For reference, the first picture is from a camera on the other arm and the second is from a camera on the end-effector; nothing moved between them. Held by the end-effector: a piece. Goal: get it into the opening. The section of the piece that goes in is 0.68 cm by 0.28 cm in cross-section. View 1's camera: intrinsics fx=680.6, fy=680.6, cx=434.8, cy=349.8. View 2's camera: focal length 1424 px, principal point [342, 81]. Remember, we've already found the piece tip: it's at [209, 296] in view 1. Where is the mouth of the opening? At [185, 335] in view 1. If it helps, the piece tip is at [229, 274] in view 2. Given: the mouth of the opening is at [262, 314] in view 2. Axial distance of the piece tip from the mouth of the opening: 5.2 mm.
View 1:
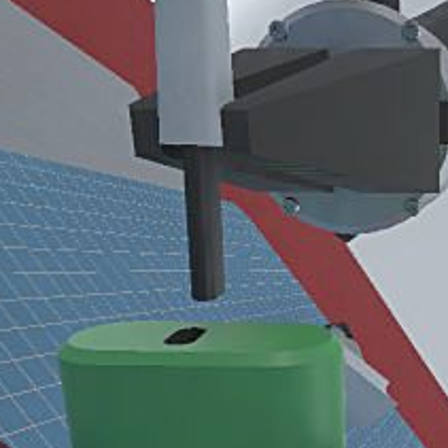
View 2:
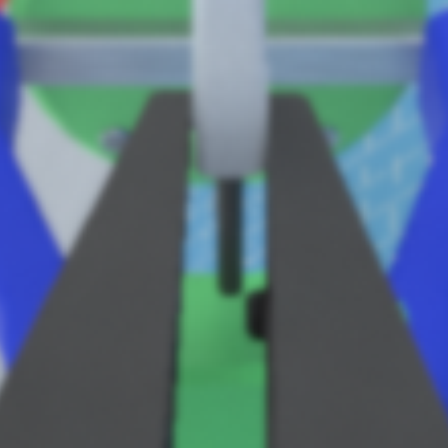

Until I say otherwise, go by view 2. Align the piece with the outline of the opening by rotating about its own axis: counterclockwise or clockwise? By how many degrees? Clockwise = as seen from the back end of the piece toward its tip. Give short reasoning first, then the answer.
Across its tip, its midline runs from [215, 274] to [243, 274]
Matched to the opening, that would run from [215, 274] to [243, 274]
So it's rolled about 0°
So: 0 degrees
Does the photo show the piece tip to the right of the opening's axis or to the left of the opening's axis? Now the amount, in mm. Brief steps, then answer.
Tip at [229, 274], opening at [262, 314]
Gap along the axis ≈ 5.2 mm
Pushed straight in, it lands at [229, 311]
Its miss has a component of 34.0 px left
Scale that way ≈ 9.82 px/mm
Offset = 34.0 / 9.82 = 3.5 mm
So: Left, 3.5 mm
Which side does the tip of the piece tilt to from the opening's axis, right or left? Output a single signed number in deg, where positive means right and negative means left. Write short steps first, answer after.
Tip at [229, 274]
30 mm back along its center line: [228, 30]
If it were straight, that would be at [233, 23]
The difference has a component of 4.6 px left
At about 11.48 px/mm, that's 4.6 / 11.48 = 0.4 mm
Its back end leans asin(0.4 / 30) = 1° that way, so its tip points right
So: +1
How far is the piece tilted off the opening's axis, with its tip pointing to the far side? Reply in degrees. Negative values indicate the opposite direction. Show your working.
Tip at [229, 274]
30 mm back along its center line: [228, 30]
If it were straight, that would be at [233, 23]
The difference has a component of 6.9 px to the near side
At about 6.34 px/mm, that's 6.9 / 6.34 = 1.1 mm
Its back end leans asin(1.1 / 30) = 2° that way, so its tip points to the far side
So: +2
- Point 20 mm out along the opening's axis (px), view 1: [169, 168]
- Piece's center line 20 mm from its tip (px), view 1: [199, 121]
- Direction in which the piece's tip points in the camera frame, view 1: [-0.03, 0.96, 0.26]
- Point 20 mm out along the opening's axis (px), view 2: [268, 162]
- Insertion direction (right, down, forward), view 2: [-0.06, 0.81, 0.58]
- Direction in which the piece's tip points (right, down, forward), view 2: [-0.05, 0.79, 0.61]
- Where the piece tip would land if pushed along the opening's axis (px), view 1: [212, 337]
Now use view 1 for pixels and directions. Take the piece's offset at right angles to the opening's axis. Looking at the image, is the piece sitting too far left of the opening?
No
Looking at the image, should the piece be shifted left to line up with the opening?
Yes
